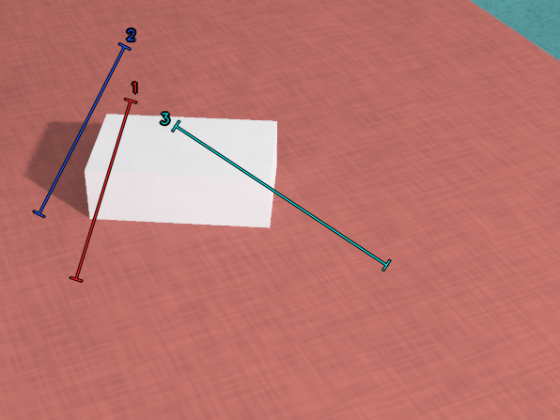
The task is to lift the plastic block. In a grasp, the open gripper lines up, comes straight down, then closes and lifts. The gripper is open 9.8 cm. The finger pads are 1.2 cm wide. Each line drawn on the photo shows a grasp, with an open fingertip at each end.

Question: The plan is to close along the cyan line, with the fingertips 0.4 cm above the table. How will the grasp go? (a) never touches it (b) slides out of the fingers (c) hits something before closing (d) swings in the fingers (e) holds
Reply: b
